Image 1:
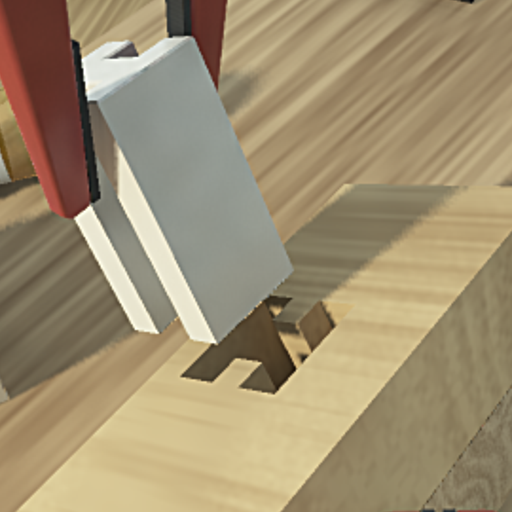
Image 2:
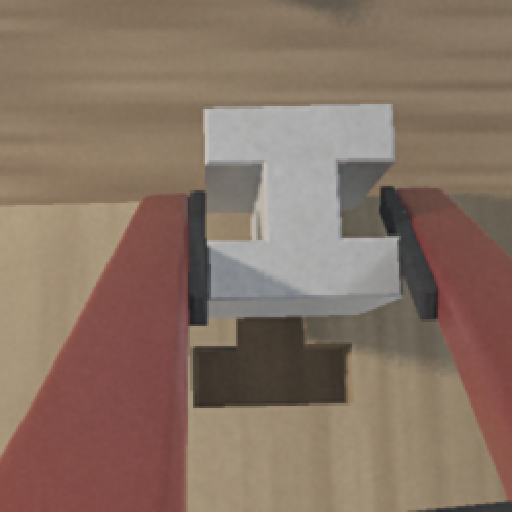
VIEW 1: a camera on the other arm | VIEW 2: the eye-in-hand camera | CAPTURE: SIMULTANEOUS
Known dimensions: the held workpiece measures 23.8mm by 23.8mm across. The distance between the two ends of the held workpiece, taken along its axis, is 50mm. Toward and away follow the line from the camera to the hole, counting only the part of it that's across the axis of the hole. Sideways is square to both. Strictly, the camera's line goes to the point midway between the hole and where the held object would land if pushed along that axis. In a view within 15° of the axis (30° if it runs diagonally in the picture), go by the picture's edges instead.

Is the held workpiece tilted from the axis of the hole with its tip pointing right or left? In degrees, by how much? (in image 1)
2.3° left

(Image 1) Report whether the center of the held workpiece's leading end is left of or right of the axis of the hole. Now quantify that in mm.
5.3 mm left

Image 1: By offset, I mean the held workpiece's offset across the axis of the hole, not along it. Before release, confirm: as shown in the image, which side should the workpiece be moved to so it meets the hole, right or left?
Right

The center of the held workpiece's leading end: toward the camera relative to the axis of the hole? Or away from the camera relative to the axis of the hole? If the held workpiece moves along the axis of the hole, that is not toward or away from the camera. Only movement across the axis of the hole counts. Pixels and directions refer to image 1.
away

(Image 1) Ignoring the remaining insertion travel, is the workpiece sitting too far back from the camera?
Yes.

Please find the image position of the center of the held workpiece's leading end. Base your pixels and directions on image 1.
(215, 302)

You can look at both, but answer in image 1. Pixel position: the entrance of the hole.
(266, 340)

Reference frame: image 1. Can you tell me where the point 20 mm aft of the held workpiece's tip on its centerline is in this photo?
(173, 216)

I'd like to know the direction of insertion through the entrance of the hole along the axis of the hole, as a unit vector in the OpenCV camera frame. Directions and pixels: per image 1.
[0.35, 0.76, 0.55]

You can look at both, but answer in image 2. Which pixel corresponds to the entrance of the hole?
(270, 322)

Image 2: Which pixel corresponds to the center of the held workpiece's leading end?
(280, 241)

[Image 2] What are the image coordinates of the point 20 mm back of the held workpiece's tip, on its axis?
(287, 227)

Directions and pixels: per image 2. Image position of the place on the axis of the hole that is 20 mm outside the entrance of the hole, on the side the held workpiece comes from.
(272, 314)

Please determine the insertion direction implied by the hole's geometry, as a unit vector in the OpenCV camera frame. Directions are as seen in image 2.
[0.02, 0.29, 0.96]

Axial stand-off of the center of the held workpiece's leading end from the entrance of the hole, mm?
6.8 mm

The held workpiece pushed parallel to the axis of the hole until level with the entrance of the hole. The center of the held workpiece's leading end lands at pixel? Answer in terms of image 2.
(279, 246)

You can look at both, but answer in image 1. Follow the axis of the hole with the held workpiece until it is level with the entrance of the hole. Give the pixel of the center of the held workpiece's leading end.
(229, 328)
